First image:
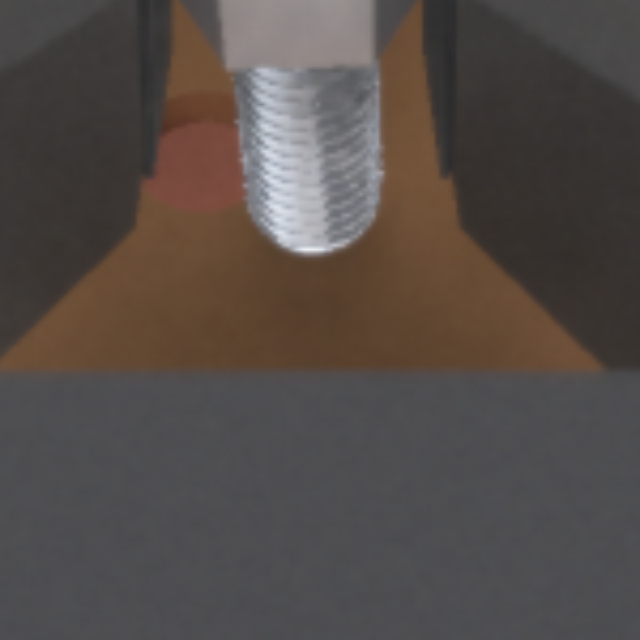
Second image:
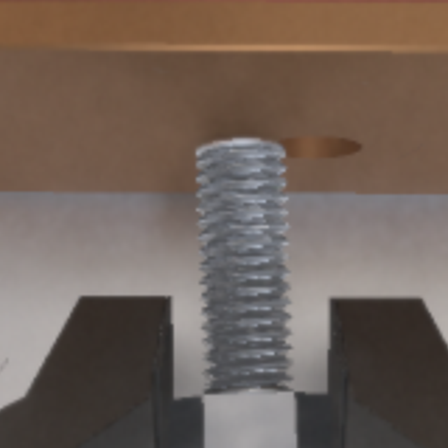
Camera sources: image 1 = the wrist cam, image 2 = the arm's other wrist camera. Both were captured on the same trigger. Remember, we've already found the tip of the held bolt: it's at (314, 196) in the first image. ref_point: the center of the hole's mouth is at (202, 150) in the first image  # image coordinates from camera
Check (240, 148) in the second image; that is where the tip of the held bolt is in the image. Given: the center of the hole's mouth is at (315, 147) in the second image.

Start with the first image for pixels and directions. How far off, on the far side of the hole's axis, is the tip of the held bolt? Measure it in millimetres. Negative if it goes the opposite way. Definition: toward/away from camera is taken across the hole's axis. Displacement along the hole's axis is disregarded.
-4.9

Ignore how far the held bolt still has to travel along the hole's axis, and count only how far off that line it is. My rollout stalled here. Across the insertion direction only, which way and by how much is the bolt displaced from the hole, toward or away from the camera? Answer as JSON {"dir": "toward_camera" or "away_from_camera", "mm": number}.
{"dir": "toward_camera", "mm": 4.9}

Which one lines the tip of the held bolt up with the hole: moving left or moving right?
left
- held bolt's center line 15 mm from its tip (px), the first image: (306, 74)
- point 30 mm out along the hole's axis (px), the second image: (316, 420)
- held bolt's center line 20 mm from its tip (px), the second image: (246, 333)
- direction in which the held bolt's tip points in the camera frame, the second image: [-0.04, -0.99, 0.16]
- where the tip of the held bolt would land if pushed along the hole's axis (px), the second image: (240, 137)
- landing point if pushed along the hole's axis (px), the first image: (314, 204)
